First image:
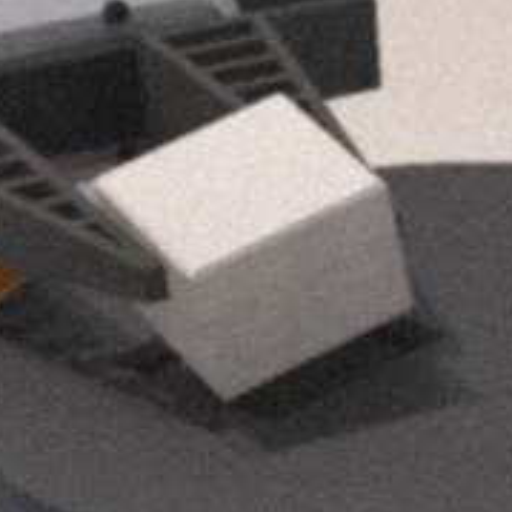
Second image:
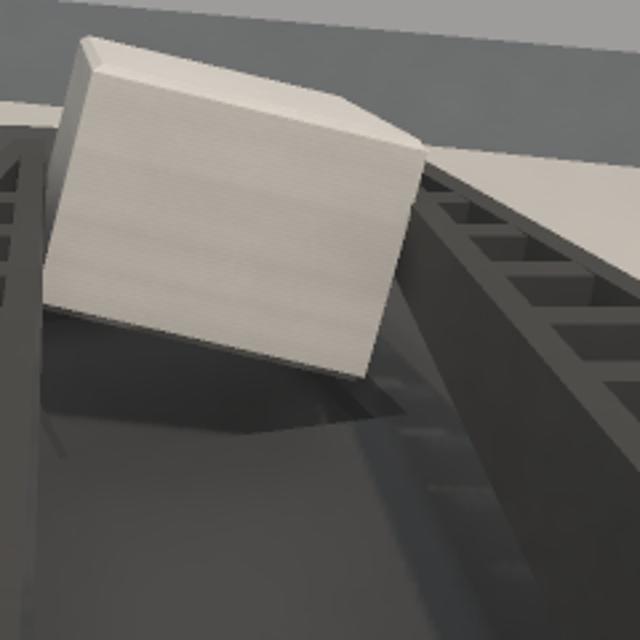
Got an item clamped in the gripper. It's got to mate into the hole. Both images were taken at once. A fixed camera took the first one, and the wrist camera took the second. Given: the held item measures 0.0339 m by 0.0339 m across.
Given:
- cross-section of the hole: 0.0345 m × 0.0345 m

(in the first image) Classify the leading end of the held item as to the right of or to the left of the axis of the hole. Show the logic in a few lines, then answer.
Lower end at (269, 307), hole at (278, 346)
Gap along the axis ≈ 6.6 mm
Pushed straight in, it lands at (274, 345)
Its miss has a component of 4.5 px left
Scale that way ≈ 6.34 px/mm
Offset = 4.5 / 6.34 = 0.7 mm
=> left
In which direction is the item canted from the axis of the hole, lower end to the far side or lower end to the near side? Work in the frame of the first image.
far side
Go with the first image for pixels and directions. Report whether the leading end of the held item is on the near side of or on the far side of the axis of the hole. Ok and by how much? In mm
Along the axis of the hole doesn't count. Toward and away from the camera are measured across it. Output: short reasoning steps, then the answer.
The first image: lower end at (269, 307), hole at (278, 346)
The second image: lower end at (179, 297), hole at (171, 346)
Let g be the gap along the axis, d the offset away from the first image's camera, and s the offset to the right in the first image
s ≈ -0.7 mm
In the first image it looks 6.4 mm out along the axis: 0.91 g + 0.42 d = 6.4
In the second image it looks 5.4 mm out along the axis: 0.89 g - 0.44 d + 0.13 s = 5.4
Solving: g = 6.6 mm, d = 0.9 mm
=> far side, 0.9 mm
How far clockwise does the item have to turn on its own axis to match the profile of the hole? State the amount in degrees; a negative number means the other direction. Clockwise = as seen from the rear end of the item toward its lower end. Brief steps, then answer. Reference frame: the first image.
Across its lower end, its midline runs from (180, 351) to (357, 264)
Matched to the hole, that would run from (198, 363) to (339, 253)
So it's rolled about 17° clockwise
=> -17
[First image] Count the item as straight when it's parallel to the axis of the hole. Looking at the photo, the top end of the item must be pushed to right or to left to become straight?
right
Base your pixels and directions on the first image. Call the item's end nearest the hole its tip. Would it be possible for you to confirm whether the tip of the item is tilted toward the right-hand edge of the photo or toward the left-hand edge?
It is tilted toward the right-hand edge.
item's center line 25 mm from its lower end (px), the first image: (237, 180)
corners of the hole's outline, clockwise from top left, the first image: (124, 358), (282, 284), (432, 334), (274, 414)
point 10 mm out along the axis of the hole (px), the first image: (272, 289)
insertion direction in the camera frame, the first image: [0.04, 0.91, 0.42]
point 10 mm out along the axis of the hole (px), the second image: (177, 266)
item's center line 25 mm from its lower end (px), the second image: (235, 84)
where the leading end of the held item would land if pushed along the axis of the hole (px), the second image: (174, 350)
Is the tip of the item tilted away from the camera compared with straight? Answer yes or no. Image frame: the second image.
no
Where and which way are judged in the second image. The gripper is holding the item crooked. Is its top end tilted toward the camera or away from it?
away
